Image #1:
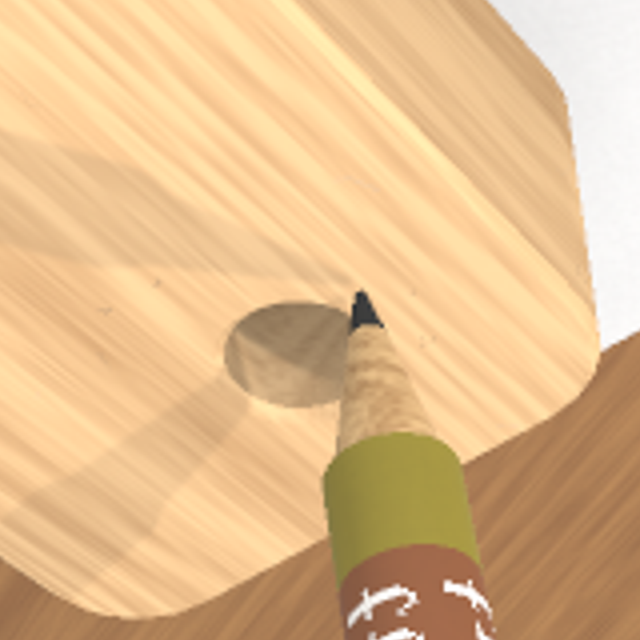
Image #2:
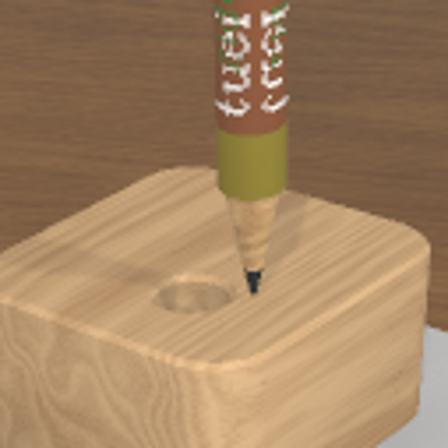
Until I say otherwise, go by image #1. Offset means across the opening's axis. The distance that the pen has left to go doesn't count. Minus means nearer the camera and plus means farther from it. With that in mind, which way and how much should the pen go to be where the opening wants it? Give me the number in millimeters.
+8 mm

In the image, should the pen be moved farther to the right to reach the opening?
No

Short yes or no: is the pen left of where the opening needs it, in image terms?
No

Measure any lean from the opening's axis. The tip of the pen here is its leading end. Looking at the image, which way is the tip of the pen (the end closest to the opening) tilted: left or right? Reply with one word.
left

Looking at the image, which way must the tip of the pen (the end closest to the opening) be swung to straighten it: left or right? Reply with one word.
right

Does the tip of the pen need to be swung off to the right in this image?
Yes.

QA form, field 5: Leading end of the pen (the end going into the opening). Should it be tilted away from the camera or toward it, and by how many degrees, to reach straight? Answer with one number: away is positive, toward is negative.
3°

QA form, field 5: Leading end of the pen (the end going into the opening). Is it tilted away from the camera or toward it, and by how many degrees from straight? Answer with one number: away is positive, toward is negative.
-3°

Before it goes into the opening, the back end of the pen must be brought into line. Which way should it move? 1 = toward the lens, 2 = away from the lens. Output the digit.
1
